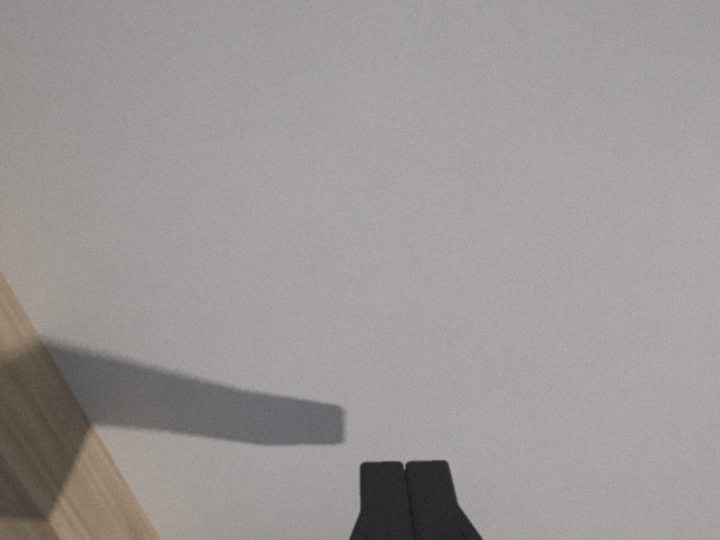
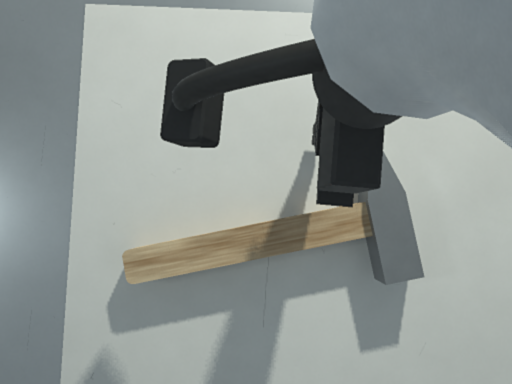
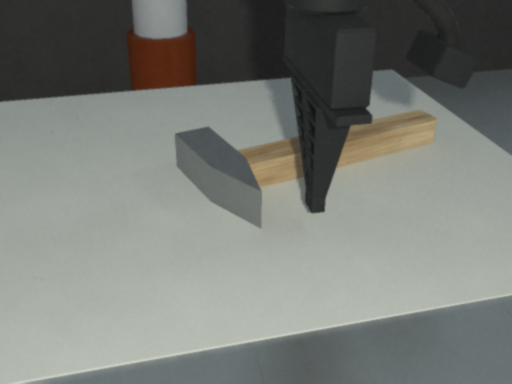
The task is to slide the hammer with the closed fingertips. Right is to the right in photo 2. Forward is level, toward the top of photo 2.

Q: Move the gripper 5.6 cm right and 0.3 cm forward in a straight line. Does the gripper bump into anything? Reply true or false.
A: true
